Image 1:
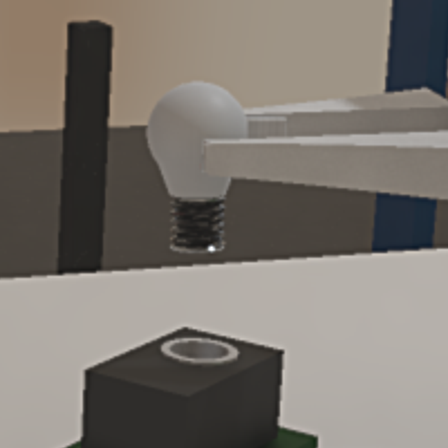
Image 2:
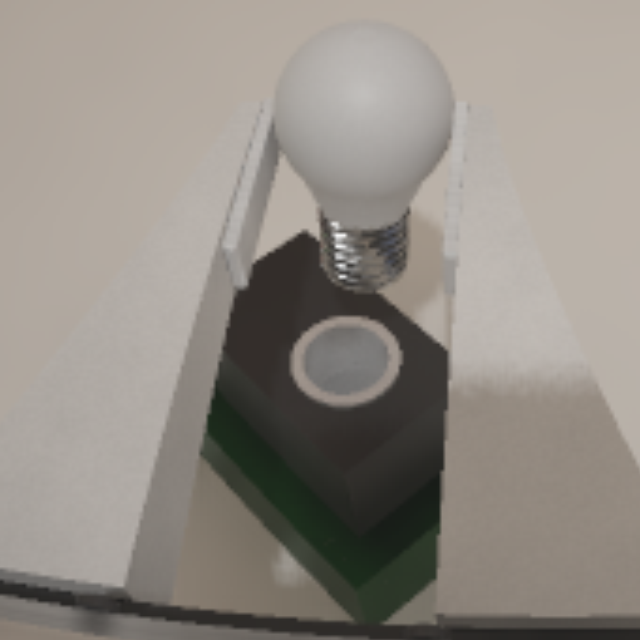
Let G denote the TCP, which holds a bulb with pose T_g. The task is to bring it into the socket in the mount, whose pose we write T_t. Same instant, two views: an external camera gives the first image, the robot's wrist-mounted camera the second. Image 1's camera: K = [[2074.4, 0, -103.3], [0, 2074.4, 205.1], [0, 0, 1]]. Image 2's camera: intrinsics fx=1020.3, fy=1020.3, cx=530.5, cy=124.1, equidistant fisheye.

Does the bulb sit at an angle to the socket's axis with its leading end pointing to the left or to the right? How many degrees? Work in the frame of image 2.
Left, 5°
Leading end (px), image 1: [197, 248]
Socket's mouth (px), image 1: [199, 350]
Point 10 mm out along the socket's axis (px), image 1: [201, 319]
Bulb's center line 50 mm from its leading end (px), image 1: [197, 86]
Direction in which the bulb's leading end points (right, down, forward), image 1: [0.03, 0.98, 0.17]
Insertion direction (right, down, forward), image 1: [-0.02, 0.97, 0.24]
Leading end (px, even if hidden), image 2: [364, 261]
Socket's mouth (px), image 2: [345, 359]
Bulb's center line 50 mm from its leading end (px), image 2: [364, 41]
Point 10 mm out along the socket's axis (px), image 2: [340, 330]
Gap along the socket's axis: 30.8 mm
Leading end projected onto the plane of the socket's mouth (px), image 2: [377, 357]
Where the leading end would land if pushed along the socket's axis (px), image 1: [191, 343]
